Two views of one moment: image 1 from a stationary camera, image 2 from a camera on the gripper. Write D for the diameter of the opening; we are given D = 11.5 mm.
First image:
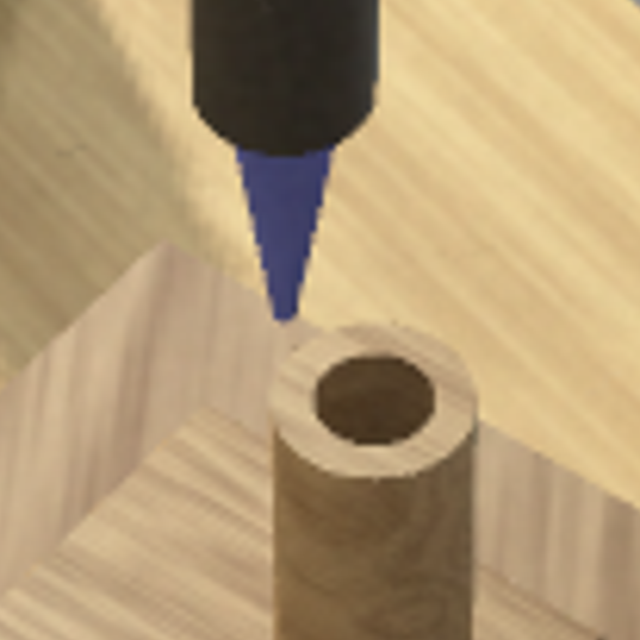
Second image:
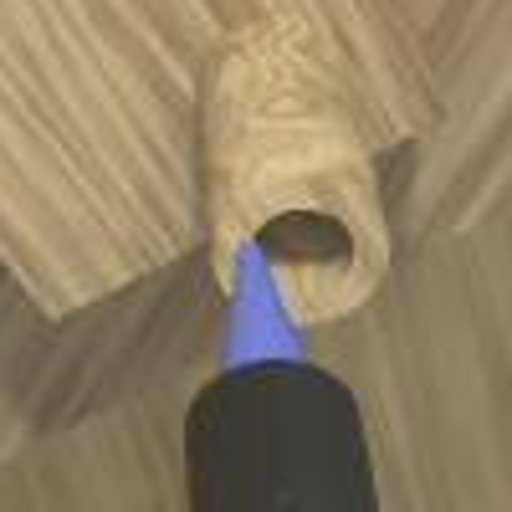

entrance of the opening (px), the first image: (374, 400)
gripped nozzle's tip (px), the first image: (284, 313)
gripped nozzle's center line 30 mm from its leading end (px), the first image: (284, 84)
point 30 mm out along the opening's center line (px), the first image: (374, 172)
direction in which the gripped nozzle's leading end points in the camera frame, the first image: [0.05, 0.64, 0.76]
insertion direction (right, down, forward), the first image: [0.06, 0.65, 0.76]
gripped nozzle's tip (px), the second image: (248, 248)
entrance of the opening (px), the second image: (301, 253)
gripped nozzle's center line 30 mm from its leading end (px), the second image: (273, 433)
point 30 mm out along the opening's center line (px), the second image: (330, 426)
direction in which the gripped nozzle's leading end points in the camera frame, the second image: [0.00, -0.53, 0.85]
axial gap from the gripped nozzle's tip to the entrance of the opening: 0.0081 m
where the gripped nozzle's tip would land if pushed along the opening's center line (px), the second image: (243, 206)
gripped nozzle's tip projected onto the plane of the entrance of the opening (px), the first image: (285, 373)
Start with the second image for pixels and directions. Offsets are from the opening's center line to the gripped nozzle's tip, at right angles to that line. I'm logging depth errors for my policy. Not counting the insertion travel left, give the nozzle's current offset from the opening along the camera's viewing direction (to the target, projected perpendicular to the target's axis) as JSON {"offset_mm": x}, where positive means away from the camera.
{"offset_mm": -7.0}
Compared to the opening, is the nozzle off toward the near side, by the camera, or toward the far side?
Toward the near side, 7.0 mm.
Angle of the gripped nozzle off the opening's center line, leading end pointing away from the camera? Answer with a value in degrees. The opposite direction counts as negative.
-0.9
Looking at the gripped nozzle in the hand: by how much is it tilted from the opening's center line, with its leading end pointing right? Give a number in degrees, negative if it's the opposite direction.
-0.2
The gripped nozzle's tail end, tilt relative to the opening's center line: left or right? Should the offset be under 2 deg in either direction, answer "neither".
neither
